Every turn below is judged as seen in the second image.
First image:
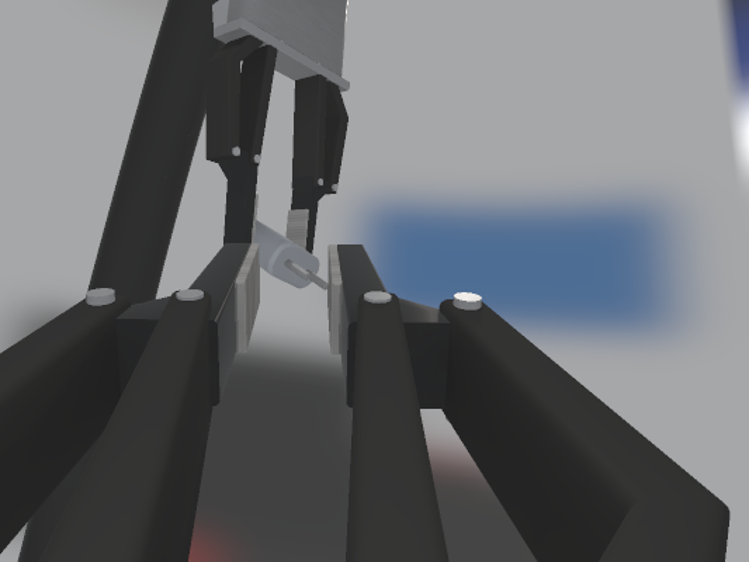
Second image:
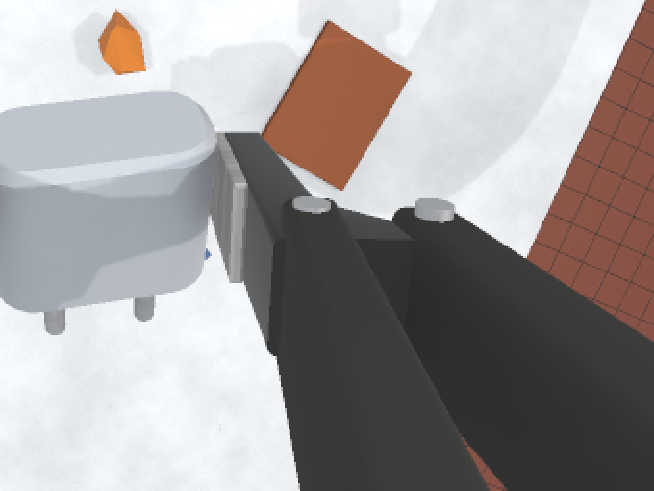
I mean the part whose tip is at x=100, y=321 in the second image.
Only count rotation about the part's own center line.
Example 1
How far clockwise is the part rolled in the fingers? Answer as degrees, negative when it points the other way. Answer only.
-12
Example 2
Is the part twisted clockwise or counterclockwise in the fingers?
Counterclockwise
